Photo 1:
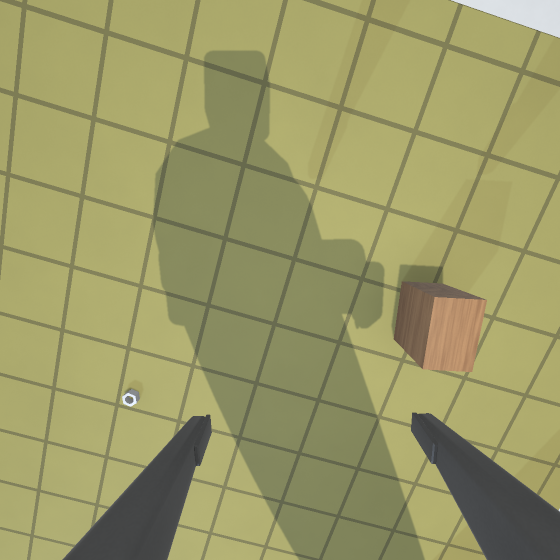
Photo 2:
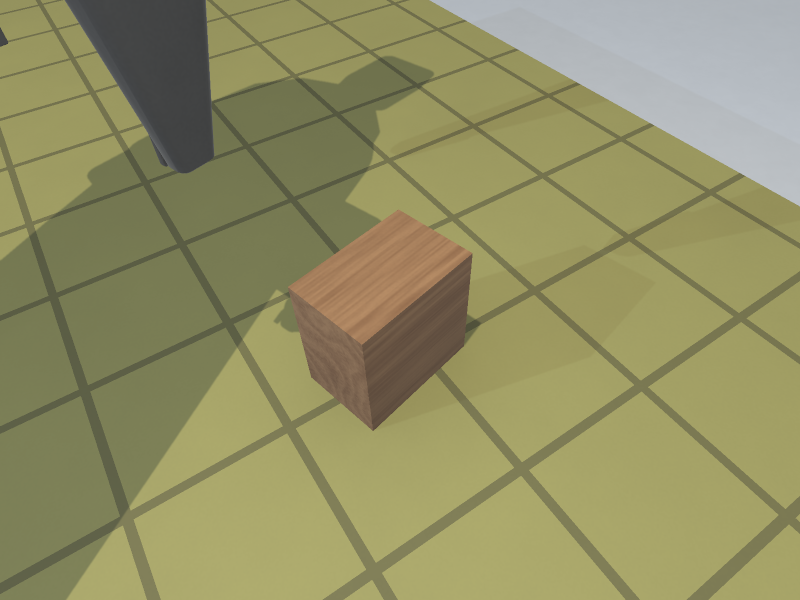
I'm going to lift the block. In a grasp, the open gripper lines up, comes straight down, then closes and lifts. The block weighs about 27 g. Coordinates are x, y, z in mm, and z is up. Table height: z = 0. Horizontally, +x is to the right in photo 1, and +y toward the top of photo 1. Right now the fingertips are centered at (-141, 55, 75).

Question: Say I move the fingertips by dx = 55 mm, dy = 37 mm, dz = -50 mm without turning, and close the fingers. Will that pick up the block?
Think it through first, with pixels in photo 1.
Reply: Open fingertips: (323, 308) and (473, 305)
Their height above the table: 25 mm
Way in: clear.
The fingers overlap it by 16 mm from their tips.
Width at the pads: 30 mm
Once gripped, the pads press on it about 10° from head-on.
Weight: about 27 g
Center of mass: (433, 322), 11 mm horizontally from the middle of where it's gripped
The pads can hold that.
Answer: Yes.

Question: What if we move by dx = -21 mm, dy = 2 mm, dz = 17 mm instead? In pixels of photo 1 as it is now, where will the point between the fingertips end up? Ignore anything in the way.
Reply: (259, 448)

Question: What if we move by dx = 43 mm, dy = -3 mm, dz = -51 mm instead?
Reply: (371, 368)

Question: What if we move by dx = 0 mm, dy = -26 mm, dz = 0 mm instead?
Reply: (309, 472)

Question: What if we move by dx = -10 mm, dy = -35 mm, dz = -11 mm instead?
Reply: (287, 467)

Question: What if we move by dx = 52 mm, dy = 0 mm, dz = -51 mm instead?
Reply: (386, 365)

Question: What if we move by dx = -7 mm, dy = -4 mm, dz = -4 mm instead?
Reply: (294, 422)

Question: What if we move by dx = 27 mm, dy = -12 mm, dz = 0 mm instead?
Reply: (370, 446)

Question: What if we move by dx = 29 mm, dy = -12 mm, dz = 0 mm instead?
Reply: (376, 447)
